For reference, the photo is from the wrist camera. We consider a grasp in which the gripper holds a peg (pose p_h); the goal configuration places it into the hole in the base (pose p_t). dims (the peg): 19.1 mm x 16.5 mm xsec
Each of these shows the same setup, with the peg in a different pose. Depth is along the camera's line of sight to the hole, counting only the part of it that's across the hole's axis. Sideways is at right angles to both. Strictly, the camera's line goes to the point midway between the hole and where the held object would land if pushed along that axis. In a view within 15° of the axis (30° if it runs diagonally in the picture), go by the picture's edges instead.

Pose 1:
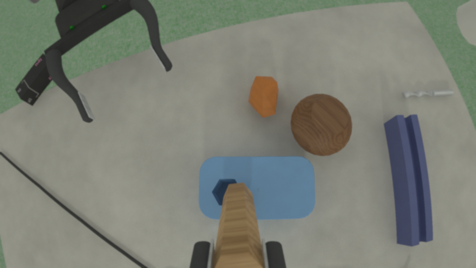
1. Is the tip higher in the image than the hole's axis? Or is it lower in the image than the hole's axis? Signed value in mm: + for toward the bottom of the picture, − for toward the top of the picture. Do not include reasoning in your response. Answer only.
2.2
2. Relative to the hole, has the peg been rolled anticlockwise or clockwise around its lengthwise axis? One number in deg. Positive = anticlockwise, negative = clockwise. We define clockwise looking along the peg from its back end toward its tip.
8
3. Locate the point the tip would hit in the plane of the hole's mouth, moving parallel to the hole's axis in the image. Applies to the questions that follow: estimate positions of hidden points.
(238, 195)
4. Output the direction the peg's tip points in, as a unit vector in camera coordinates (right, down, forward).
[0.00, -0.08, 1.00]
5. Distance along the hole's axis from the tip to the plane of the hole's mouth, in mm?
Can't tell exactly from nearly end-on: about 0 to 18 mm. A look from the side would settle it.

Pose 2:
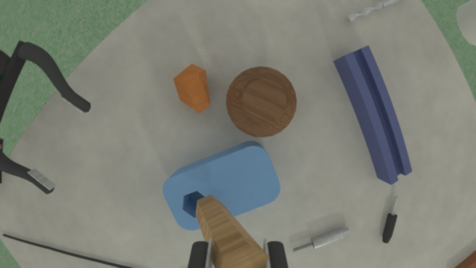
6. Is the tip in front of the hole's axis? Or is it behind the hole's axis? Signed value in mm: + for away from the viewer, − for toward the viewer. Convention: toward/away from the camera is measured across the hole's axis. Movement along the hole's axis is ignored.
-5.7
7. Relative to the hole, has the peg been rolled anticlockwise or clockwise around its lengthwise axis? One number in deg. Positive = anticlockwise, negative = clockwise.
-1
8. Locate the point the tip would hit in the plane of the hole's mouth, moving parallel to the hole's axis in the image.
(210, 202)
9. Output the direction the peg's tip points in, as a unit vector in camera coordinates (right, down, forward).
[-0.25, 0.04, 0.97]
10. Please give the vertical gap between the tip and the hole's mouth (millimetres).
11.5 mm

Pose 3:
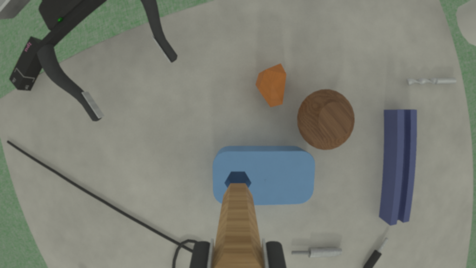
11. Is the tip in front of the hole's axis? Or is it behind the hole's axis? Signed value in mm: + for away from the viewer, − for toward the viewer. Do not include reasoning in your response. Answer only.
0.0
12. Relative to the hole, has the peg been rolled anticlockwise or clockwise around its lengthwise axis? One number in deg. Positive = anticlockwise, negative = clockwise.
0
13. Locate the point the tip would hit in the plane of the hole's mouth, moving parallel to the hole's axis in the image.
(237, 182)
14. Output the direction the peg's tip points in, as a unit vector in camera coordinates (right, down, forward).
[0.00, -0.08, 1.00]
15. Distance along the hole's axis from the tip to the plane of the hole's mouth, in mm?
Can't tell exactly at this size: about 24 to 45 mm. A closer look would settle it.

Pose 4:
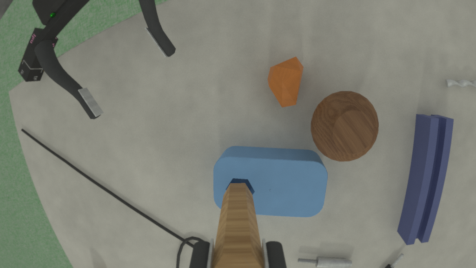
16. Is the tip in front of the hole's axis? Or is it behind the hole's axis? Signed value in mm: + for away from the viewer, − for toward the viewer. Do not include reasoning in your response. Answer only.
-2.3
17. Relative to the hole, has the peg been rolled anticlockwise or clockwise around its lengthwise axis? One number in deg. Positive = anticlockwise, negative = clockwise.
3
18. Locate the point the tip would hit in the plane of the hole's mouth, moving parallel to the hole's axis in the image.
(240, 187)
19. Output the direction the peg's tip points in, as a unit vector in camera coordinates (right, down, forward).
[0.00, -0.08, 1.00]
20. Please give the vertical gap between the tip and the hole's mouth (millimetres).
12.8 mm

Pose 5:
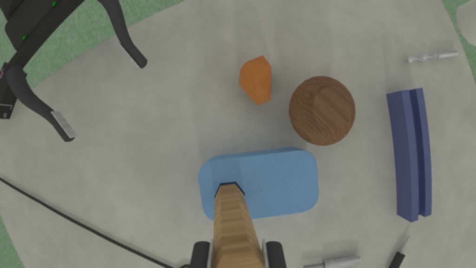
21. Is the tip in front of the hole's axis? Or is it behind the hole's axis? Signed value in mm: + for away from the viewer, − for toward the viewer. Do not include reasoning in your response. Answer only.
0.4
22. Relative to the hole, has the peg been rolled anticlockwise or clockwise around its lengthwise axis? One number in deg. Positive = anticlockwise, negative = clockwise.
1
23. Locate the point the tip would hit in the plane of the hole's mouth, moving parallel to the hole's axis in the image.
(229, 196)
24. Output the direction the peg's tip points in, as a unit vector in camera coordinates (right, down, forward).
[-0.07, -0.07, 0.99]
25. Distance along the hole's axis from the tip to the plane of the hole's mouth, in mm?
Can't tell exactly at this size: about 0 to 15 mm. A closer look would settle it.

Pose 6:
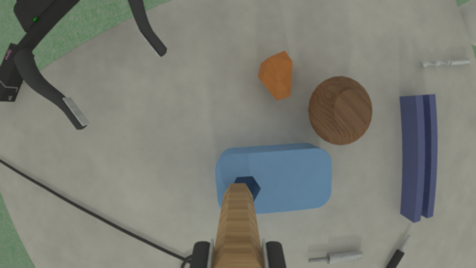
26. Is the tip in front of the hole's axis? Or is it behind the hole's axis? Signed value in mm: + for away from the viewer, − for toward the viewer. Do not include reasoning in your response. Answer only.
2.4
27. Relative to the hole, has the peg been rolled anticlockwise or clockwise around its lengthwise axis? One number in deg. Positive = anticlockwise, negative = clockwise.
-4
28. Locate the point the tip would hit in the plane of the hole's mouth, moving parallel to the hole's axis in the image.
(237, 193)
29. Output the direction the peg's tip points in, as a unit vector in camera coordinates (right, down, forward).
[0.00, -0.08, 1.00]
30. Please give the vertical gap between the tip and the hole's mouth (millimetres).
4.2 mm

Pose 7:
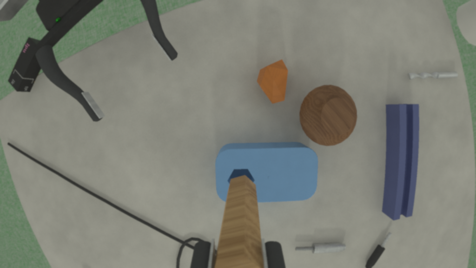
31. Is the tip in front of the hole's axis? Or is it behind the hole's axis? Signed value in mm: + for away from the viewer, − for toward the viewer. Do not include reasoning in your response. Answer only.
-3.2
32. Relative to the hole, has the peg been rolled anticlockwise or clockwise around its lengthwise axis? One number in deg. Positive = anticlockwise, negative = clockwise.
16
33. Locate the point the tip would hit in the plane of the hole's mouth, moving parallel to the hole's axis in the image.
(241, 176)
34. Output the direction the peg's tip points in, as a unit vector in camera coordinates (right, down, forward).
[0.03, -0.15, 0.99]
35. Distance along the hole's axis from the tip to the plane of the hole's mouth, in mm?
Can't tell exactly at this size: about 24 to 44 mm. A closer look would settle it.

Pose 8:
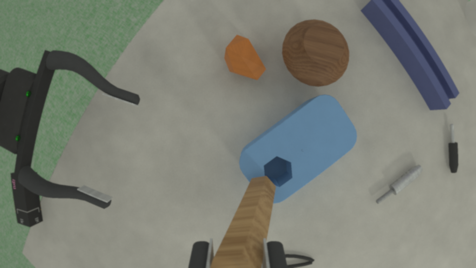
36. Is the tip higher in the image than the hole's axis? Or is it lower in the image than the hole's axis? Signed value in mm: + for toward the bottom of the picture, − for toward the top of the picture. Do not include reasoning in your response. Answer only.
10.6
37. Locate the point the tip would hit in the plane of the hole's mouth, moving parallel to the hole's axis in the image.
(261, 187)
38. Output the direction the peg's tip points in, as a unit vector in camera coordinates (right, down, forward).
[0.20, -0.15, 0.97]
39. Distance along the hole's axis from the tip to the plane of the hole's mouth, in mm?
Can't tell exactly from nearly end-on: about 0 to 16 mm. A look from the side would settle it.
